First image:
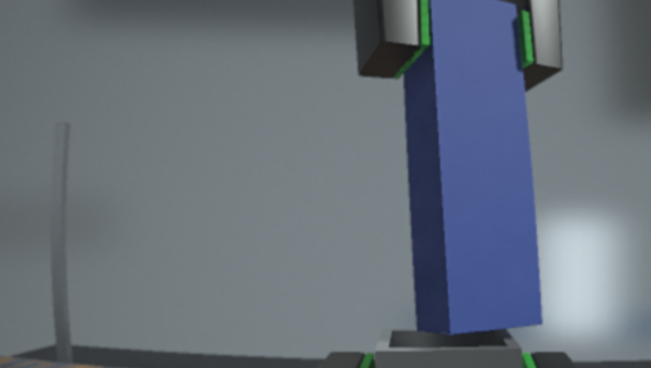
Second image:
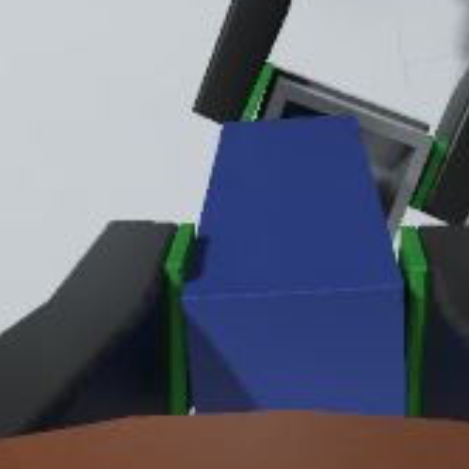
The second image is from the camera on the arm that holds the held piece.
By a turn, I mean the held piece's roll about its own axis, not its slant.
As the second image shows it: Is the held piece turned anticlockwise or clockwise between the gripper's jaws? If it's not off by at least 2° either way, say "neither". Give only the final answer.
Anticlockwise
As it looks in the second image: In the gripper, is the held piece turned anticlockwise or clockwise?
Anticlockwise
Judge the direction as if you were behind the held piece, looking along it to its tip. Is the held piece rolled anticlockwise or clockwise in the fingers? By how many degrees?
Anticlockwise, 4.0°
